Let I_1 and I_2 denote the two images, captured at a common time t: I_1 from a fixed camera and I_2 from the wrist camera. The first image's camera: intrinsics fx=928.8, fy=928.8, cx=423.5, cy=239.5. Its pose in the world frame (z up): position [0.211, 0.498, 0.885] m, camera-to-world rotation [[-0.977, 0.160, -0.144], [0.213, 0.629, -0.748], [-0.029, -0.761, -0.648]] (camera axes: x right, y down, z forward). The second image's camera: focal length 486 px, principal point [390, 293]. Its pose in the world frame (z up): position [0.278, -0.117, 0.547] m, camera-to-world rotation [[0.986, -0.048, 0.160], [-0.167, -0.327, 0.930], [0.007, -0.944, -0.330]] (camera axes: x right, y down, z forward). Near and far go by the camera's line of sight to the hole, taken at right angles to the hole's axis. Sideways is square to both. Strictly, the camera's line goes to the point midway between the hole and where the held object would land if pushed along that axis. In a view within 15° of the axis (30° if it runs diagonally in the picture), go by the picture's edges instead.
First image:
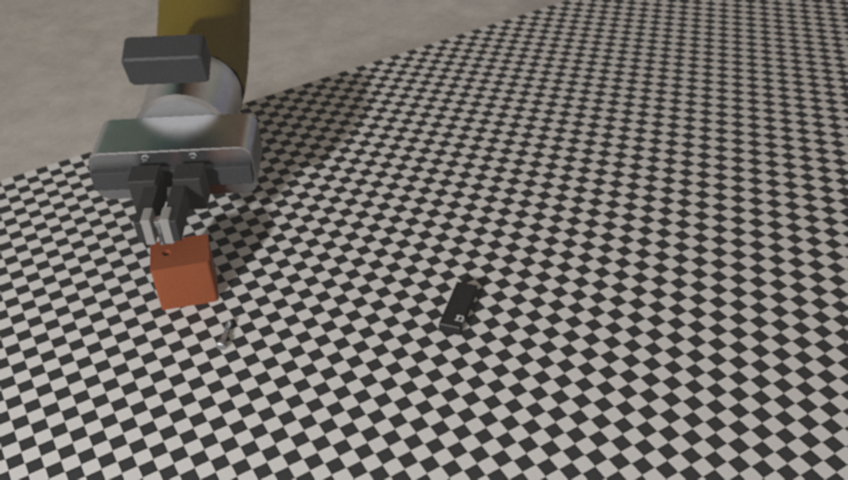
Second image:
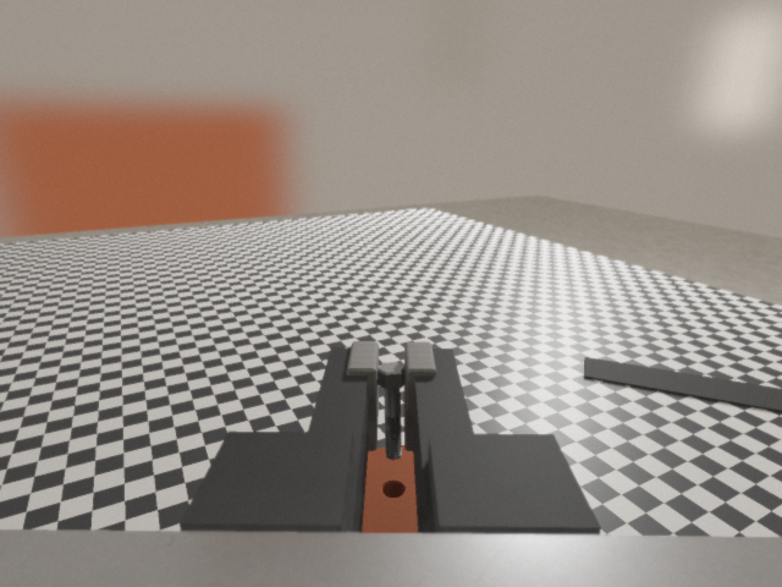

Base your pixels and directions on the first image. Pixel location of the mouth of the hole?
[166, 252]
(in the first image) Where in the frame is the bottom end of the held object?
[163, 243]
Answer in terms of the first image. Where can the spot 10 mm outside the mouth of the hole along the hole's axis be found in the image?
[163, 242]
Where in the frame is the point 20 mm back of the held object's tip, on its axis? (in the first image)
[157, 222]
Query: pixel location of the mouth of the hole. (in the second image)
[393, 488]
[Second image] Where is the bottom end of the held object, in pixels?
[393, 455]
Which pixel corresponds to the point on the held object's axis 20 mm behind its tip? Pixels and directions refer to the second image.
[391, 379]
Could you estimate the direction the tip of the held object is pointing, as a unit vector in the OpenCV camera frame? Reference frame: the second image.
[0.02, 0.97, 0.26]
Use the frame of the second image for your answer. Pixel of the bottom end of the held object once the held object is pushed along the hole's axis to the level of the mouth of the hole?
[393, 487]
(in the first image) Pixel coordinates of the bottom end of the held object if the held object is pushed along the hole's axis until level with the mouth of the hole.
[166, 253]
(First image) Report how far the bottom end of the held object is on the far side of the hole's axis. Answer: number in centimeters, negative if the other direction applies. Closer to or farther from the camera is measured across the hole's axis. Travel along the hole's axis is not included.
-0.1
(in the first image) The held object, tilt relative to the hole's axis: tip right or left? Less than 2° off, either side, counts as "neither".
neither
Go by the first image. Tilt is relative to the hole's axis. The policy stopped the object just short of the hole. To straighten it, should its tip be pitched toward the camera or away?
Its tip should be pitched toward the camera.
